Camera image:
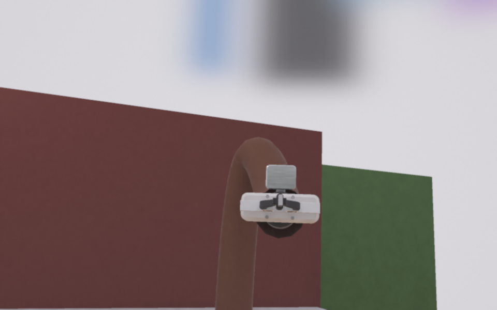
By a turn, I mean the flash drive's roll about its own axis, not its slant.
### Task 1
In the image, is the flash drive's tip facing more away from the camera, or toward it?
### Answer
toward
